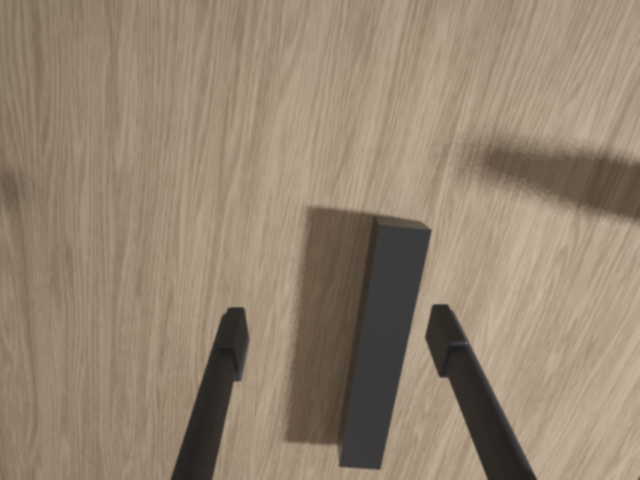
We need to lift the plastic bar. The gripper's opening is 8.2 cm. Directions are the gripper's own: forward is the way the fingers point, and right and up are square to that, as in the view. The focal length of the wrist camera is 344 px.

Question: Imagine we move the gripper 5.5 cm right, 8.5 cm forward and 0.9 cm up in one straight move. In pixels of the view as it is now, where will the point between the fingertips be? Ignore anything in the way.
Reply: (414, 216)

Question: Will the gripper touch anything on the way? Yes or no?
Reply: No
